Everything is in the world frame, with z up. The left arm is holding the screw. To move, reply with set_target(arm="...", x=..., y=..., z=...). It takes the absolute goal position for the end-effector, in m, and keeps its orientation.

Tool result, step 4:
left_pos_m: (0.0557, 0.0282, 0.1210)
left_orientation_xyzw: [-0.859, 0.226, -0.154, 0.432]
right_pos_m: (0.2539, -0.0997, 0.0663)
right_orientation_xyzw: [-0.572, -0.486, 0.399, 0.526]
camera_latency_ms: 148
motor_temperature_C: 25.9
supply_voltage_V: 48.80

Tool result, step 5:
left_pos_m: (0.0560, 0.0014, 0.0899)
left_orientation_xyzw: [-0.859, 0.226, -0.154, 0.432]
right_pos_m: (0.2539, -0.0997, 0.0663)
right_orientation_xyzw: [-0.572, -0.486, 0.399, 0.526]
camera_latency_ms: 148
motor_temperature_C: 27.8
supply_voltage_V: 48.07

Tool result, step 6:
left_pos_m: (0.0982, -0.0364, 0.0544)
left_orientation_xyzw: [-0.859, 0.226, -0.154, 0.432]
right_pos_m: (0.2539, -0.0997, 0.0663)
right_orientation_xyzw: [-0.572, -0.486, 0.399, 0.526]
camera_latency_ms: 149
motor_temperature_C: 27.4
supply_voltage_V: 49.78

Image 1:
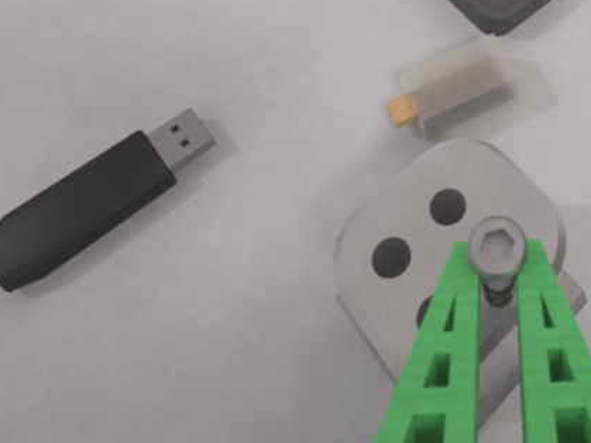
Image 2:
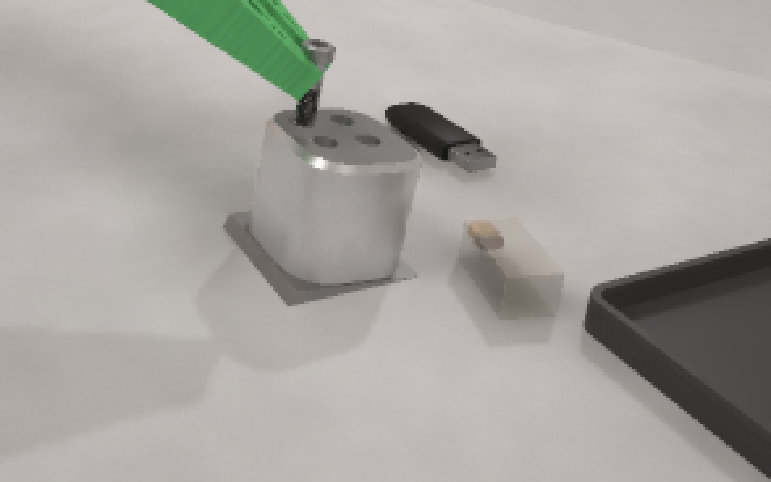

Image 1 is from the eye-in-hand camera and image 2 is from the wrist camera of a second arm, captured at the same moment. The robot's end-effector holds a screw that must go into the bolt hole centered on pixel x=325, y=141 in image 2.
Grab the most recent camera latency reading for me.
149 ms
